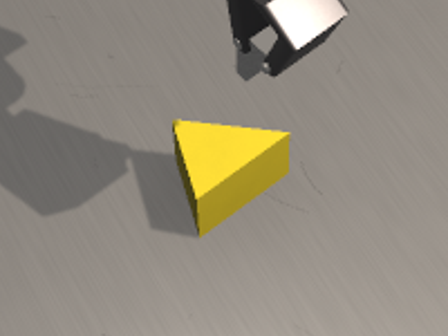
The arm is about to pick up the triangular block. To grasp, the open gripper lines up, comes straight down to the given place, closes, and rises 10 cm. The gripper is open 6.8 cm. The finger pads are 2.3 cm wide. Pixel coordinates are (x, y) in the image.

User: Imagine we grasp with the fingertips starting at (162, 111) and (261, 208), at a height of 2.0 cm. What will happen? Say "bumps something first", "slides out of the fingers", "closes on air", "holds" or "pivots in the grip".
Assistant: holds
